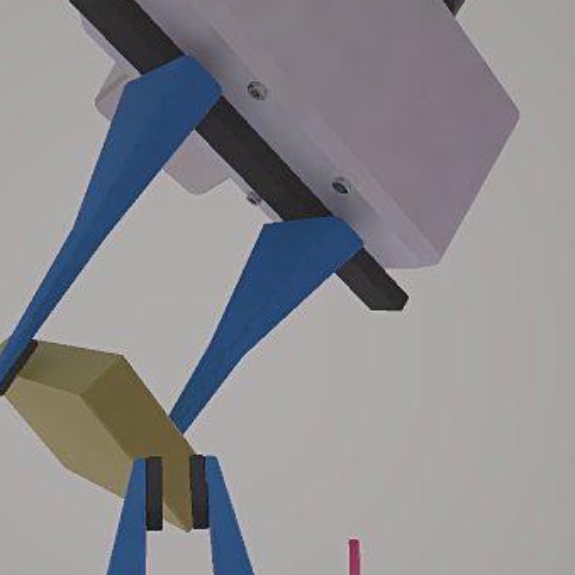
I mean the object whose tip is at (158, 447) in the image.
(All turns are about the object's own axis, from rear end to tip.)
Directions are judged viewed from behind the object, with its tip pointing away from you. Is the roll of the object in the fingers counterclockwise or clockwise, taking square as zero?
Counterclockwise
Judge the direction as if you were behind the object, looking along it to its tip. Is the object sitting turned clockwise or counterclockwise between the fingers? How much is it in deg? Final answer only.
15 deg counterclockwise
